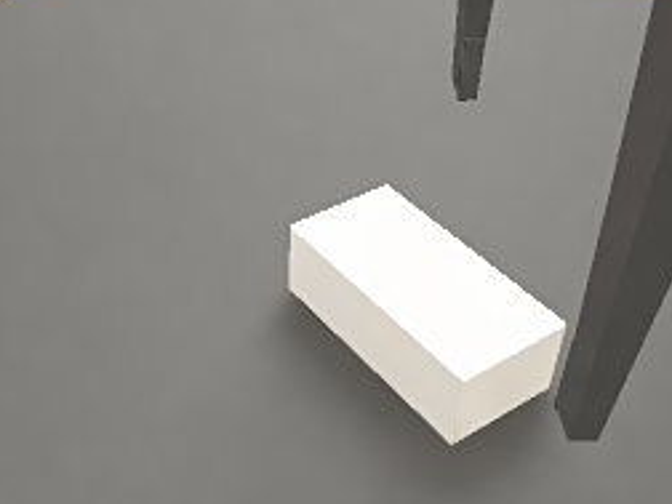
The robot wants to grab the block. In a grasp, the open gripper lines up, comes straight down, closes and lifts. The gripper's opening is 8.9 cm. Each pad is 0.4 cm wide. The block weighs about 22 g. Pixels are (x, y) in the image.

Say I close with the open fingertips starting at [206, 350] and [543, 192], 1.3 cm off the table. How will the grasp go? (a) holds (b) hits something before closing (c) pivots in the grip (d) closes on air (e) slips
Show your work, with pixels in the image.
Way in: clear.
The fingers overlap it by 0.5 cm from their tips.
Width at the pads: 2.5 cm
Once gripped, the pads press on it head-on.
Weight: about 22 g
Center of mass: [416, 304], 0.9 cm horizontally from the middle of where it's gripped
The pads can hold that.
Answer: a
